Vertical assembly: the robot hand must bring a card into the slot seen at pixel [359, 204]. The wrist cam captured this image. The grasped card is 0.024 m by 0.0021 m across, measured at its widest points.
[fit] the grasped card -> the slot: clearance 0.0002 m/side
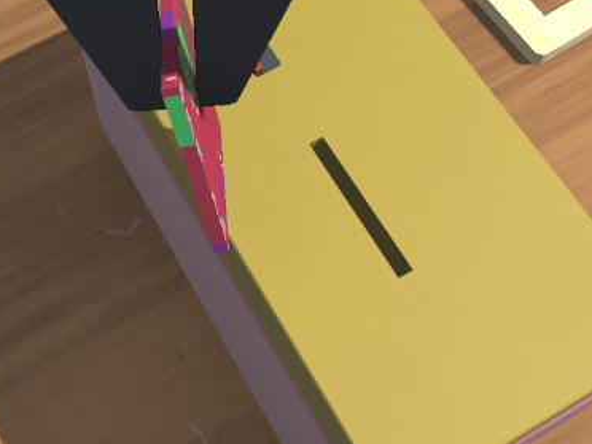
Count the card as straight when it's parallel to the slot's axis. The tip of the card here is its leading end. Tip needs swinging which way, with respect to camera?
Away from the camera.

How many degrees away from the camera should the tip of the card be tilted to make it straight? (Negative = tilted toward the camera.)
17.5°

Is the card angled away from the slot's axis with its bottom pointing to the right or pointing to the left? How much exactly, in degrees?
13.5° right

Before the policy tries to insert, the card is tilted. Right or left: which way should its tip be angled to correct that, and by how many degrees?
Left, 13.5 degrees

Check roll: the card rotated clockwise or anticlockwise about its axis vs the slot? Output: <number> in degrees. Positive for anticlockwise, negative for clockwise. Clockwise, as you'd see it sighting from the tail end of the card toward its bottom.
-24.9
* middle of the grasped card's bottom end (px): [217, 187]
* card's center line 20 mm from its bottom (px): [188, 89]
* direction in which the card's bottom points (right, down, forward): [0.23, 0.73, 0.64]
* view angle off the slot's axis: 21.9°
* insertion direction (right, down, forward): [0.06, 0.49, 0.87]
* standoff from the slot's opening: 7.2 mm
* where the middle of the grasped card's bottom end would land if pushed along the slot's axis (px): [218, 205]
